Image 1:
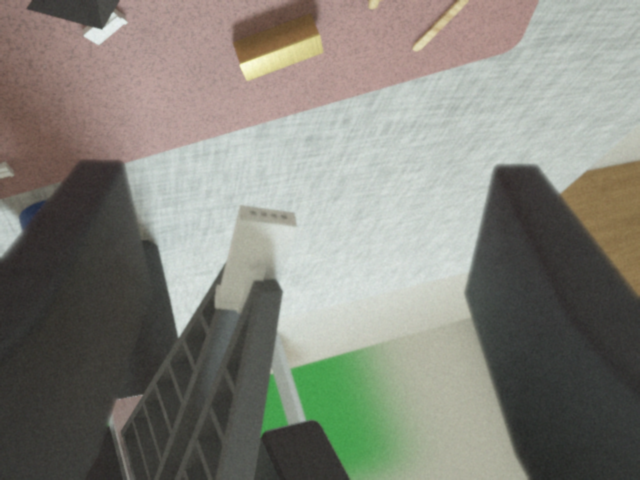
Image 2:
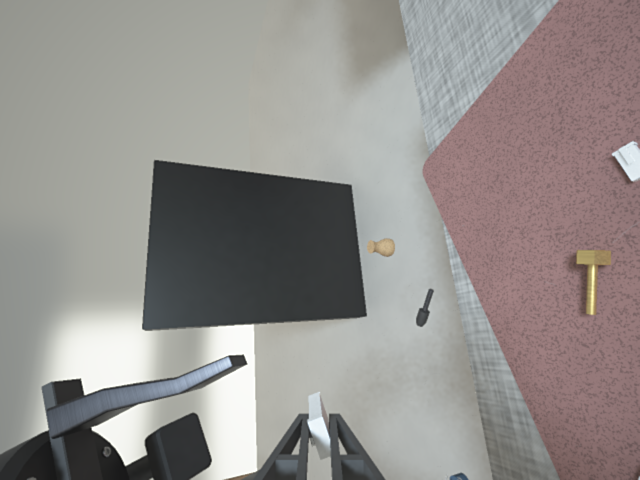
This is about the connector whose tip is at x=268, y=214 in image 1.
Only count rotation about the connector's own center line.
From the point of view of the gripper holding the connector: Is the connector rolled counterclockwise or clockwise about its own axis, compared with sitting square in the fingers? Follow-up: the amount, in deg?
19 deg counterclockwise
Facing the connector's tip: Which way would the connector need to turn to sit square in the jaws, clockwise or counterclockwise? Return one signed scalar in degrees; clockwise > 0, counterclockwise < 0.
-19
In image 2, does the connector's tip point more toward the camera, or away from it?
Away
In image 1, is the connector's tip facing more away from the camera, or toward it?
Toward
